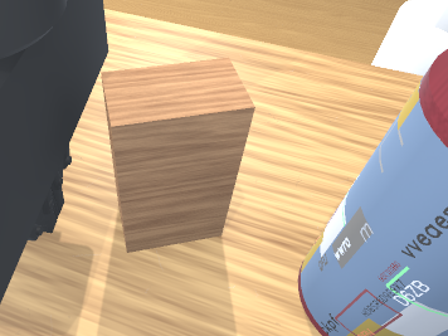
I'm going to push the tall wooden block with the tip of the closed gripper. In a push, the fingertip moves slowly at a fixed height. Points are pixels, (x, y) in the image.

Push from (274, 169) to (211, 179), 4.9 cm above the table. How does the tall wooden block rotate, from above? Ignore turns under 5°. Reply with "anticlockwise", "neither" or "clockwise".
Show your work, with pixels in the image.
In the image, it goes mostly left.
The center of mass is at (171, 167).
The push's line passes below the center of mass.
Pushing left, below the center of mass, turns it clockwise.
Answer: clockwise
